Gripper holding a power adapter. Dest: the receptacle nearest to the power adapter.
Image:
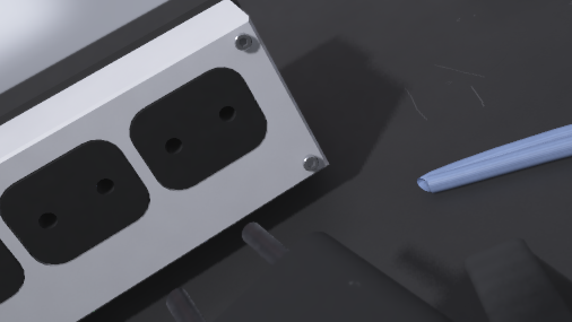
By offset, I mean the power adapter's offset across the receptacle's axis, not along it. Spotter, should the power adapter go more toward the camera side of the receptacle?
Yes
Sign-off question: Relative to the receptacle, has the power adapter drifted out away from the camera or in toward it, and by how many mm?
Out away from the camera, 4.1 mm
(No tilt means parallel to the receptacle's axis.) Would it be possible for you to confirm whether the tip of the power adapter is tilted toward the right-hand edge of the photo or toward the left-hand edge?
It is tilted toward the left-hand edge.
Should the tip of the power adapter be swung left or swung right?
It should be swung right.
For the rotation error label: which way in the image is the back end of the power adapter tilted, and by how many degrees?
Right, 16°
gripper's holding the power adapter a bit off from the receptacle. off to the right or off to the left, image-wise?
to the left
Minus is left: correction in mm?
5.0 mm
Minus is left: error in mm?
-5.0 mm
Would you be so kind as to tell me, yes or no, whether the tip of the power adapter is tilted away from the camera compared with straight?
Yes
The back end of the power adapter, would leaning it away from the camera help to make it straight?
Yes
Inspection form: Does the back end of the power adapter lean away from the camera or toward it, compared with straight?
The back end leans 4° toward the camera.
